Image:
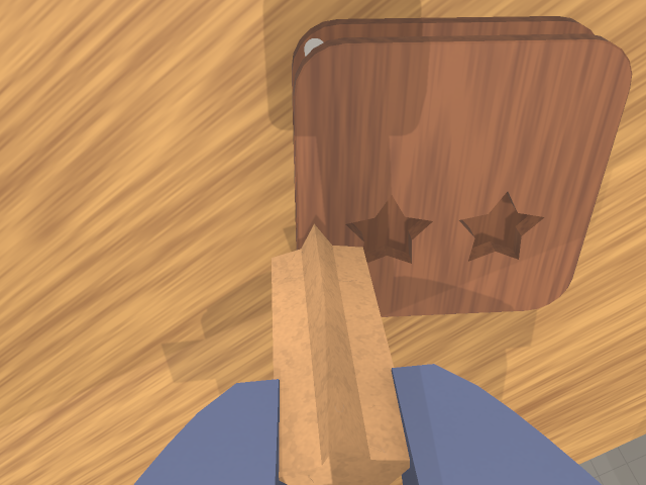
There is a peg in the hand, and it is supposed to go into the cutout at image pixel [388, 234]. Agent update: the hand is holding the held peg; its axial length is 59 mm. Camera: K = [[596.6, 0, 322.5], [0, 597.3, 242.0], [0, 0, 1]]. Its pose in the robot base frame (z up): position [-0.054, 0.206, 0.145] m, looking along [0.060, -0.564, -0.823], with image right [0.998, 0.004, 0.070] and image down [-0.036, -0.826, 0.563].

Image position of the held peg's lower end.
[318, 264]
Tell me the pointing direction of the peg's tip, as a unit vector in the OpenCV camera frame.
[-0.08, -0.53, 0.84]
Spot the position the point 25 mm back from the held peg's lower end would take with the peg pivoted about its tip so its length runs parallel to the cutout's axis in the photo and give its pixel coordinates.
[326, 338]
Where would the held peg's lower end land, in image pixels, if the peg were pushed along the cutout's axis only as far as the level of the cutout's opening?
[315, 237]
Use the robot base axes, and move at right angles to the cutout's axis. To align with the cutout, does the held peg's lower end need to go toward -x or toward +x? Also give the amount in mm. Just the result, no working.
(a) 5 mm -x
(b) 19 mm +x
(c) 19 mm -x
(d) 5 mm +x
b
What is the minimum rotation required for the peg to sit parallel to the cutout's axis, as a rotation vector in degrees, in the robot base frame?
[2, -1, 0]
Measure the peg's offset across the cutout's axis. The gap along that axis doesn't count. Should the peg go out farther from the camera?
Yes
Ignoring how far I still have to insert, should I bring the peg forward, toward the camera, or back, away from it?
I should bring it back.
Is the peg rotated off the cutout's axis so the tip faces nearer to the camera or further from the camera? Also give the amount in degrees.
2° further
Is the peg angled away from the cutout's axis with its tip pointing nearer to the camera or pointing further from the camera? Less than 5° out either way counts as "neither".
neither
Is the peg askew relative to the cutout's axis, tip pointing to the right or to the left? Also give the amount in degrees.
1° left
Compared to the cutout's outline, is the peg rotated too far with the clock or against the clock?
against
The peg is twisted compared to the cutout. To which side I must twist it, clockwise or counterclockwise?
Clockwise
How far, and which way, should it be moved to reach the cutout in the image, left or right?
18 mm right
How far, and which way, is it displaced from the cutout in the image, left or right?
18 mm left
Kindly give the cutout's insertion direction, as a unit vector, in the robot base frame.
[0.00, 0.00, -1.00]
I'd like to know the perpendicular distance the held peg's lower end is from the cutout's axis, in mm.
19
